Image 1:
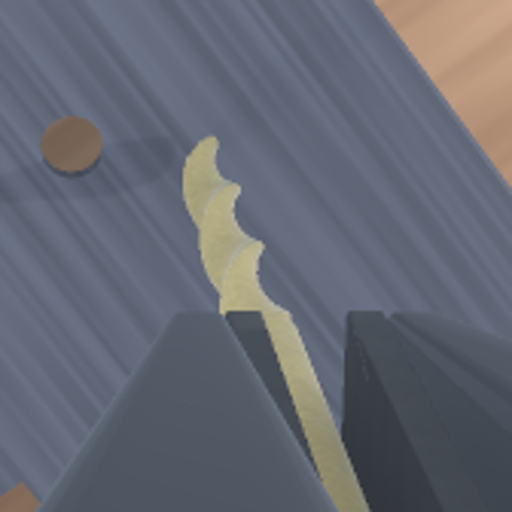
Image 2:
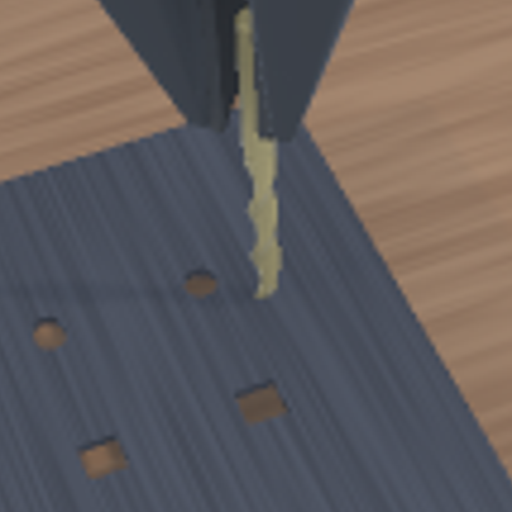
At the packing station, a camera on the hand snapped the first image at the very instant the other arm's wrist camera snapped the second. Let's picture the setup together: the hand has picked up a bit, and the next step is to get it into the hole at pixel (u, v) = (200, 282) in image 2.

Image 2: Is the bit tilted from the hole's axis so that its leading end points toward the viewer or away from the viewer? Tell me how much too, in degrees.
Away, 3°
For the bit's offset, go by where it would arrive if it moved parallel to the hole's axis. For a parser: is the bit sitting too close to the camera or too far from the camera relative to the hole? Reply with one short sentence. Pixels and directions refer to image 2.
It is too close to the camera.
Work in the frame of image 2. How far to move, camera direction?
3.1 mm away from the camera.
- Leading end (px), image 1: (200, 158)
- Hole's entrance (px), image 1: (71, 147)
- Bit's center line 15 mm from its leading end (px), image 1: (229, 243)
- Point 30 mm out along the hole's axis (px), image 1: (88, 313)
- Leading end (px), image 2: (267, 289)
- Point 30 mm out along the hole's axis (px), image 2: (187, 123)
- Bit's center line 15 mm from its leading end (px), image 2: (263, 218)
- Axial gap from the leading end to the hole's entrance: 0.15 cm
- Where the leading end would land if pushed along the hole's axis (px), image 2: (267, 297)
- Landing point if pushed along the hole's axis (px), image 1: (197, 152)
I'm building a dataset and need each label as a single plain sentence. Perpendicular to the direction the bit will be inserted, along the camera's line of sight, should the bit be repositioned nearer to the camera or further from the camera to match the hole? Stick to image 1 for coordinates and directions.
It should be repositioned nearer to the camera.
